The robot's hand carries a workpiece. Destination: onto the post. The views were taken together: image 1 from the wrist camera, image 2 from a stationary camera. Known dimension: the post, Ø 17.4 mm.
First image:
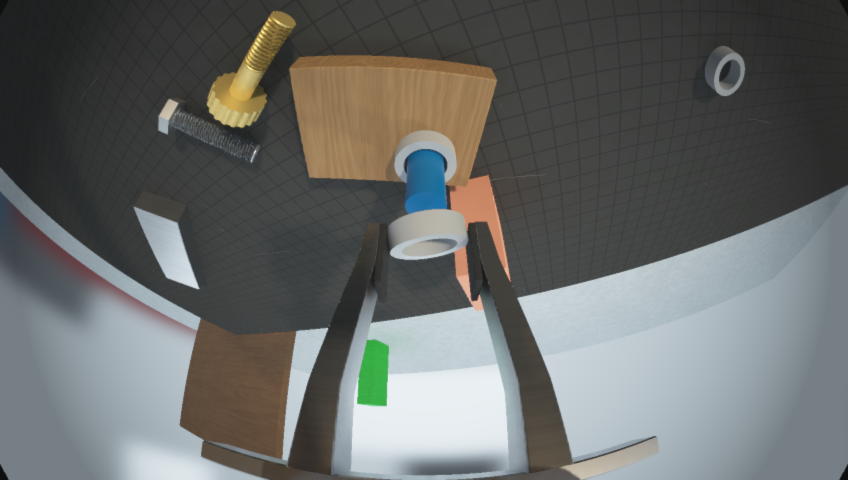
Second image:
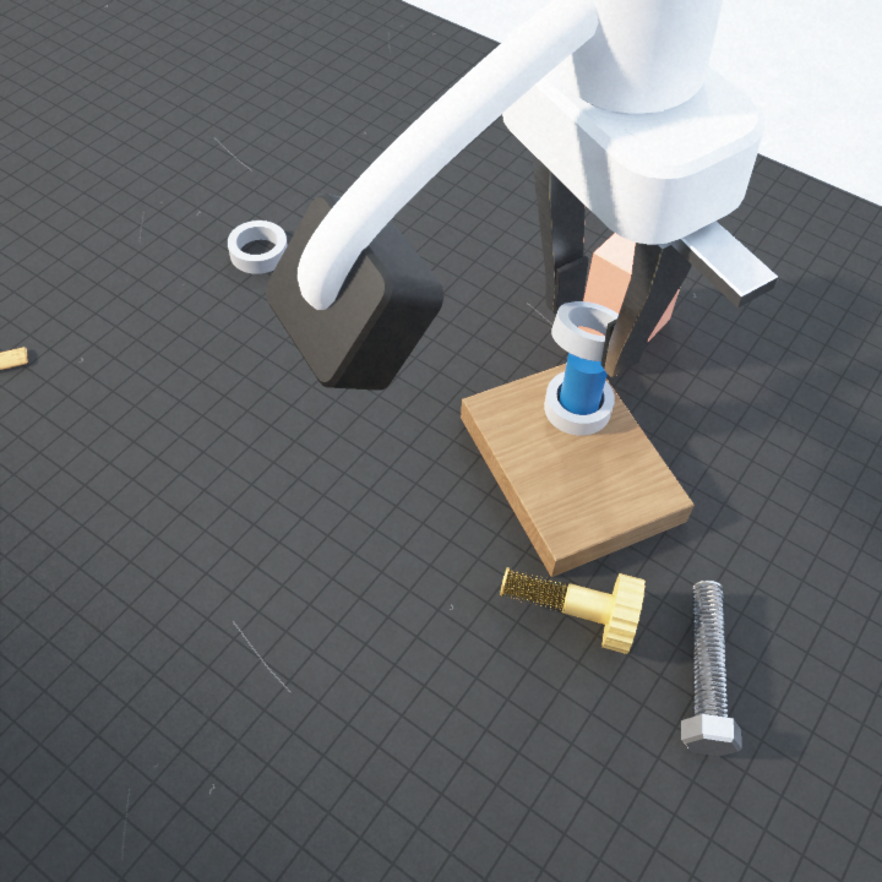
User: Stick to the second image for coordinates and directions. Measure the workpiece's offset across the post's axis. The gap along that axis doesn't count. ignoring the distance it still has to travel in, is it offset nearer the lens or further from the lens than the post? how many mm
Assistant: nearer the lens, 2.7 mm
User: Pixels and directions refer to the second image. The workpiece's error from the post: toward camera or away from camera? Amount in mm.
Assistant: Toward camera, 2.7 mm.
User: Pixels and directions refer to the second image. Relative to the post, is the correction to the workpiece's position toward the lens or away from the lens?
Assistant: Away from the lens
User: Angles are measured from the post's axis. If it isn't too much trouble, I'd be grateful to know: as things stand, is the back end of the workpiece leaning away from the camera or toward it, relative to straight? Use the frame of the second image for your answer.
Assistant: Away
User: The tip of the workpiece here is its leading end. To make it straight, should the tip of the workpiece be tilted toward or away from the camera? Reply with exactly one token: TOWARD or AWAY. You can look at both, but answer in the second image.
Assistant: AWAY
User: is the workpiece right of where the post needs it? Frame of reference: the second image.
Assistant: no
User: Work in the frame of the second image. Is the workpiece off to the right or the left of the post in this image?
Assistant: The left
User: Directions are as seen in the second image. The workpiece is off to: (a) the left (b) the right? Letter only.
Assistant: a
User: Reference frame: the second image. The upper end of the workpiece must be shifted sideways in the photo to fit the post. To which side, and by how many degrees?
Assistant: Left, 6°
